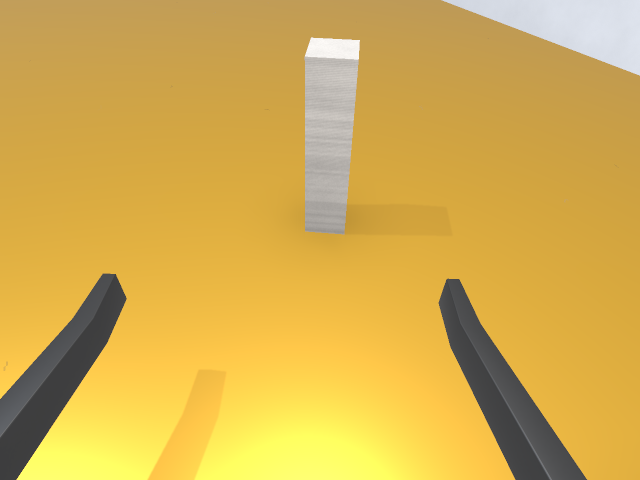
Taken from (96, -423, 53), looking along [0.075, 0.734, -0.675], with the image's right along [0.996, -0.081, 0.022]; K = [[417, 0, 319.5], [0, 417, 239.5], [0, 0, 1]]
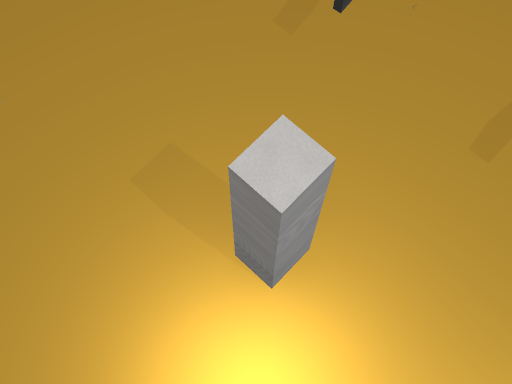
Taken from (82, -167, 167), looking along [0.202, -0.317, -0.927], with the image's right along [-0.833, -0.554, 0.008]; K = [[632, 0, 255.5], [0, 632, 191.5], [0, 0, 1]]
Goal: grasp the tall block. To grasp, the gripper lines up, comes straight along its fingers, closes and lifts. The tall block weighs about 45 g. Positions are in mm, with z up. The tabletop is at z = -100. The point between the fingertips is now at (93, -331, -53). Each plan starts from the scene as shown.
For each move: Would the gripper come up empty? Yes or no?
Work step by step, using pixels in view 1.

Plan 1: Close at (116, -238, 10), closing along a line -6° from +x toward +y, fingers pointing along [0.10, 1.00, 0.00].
Open fingertips: (195, 2) and (463, 10)
Their height above the table: 110 mm
Way in: clear.
Between the pads: nothing. They close 9 mm to the side of it.
Answer: Yes

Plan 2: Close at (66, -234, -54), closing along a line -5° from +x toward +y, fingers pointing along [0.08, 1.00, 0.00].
Open fingertips: (118, 144) and (332, 148)
Their height above the table: 46 mm
Way in: a finger hits the tall block at (341, 172).
Answer: Yes

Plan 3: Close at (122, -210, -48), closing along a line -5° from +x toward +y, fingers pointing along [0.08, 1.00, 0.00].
Open fingertips: (233, 109) and (430, 113)
Their height above the table: 52 mm
Way in: clear.
The fingers overlap it by 42 mm from their tips.
Width at the pads: 21 mm
Once gripped, the pads press on it about 10° from head-on.
Weight: about 45 g
Center of mass: (329, 146)
The pads can hold that.
Answer: No
